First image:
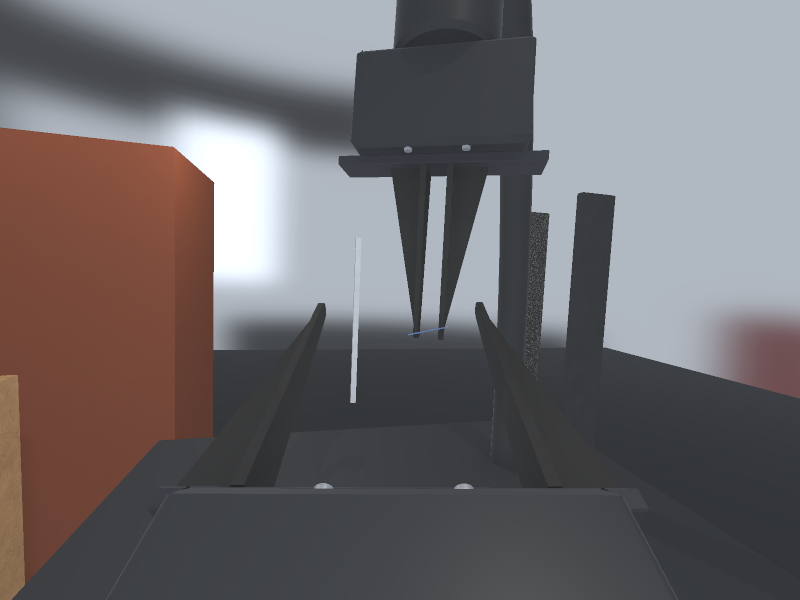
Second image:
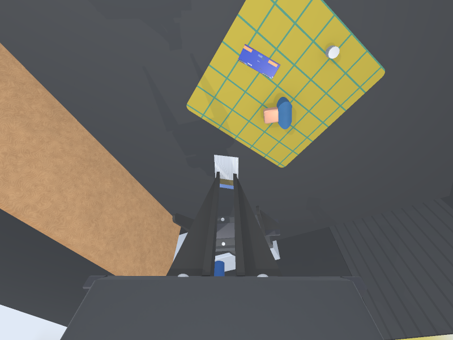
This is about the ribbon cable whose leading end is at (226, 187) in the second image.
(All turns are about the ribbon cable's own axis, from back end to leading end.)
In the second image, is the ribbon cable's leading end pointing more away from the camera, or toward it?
away

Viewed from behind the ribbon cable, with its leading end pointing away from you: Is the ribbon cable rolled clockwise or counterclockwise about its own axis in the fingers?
clockwise

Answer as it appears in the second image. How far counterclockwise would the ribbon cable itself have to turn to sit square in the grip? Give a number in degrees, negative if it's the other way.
15
